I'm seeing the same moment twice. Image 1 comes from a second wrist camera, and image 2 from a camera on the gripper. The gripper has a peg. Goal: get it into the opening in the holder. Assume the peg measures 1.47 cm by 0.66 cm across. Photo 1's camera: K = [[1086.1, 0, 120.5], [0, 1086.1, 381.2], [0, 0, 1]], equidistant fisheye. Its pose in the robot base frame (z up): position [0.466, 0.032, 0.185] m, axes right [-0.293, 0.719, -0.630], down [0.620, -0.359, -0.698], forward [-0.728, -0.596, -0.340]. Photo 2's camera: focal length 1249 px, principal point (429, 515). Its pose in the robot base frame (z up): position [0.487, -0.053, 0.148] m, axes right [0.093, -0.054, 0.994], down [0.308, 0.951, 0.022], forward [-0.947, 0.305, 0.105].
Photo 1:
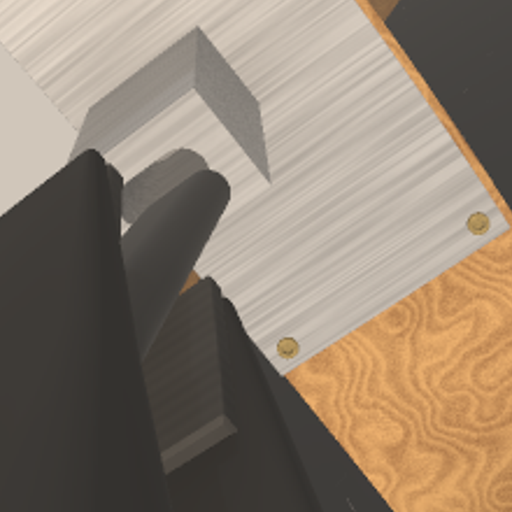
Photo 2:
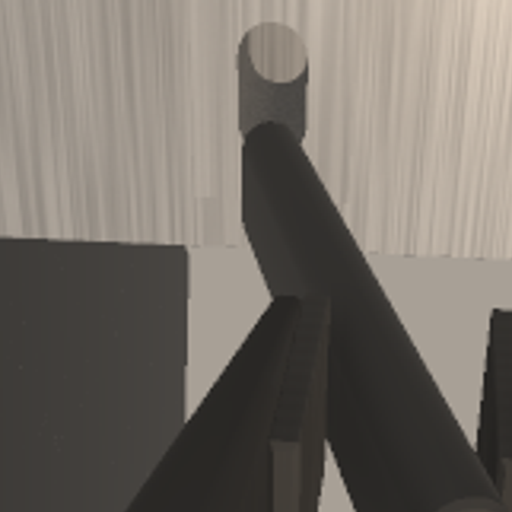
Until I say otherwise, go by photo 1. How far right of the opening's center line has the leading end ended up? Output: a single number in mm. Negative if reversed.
4
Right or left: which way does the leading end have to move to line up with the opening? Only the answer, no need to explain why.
Left
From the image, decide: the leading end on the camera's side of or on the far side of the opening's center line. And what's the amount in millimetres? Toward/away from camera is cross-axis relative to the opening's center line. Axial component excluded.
4 mm to the camera's side
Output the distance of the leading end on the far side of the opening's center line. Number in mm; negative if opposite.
-4
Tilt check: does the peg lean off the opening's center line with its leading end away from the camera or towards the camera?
Away
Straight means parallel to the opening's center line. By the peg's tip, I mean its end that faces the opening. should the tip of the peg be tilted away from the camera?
no
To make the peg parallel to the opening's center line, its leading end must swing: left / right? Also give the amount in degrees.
8° left
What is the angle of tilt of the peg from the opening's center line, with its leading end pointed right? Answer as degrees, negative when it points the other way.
8
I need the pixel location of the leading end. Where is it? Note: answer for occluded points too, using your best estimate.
(185, 207)
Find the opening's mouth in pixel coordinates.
(162, 188)
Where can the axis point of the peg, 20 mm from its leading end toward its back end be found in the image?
(163, 239)
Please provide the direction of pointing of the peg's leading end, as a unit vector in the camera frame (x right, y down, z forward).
[0.20, -0.35, 0.92]
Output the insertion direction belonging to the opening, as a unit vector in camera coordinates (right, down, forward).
[0.08, -0.49, 0.87]
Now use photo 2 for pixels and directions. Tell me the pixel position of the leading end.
(269, 183)
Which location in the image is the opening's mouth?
(272, 91)
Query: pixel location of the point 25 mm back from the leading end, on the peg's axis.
(310, 269)
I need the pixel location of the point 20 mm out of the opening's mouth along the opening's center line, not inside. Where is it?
(267, 142)
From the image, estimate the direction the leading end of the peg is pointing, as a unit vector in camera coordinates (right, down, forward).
[-0.26, -0.56, 0.79]
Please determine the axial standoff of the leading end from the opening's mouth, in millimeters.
18
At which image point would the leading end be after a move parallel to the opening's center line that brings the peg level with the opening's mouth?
(273, 134)
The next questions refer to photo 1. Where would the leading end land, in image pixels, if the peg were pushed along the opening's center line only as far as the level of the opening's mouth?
(188, 168)
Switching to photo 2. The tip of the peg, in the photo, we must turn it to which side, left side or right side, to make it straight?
right
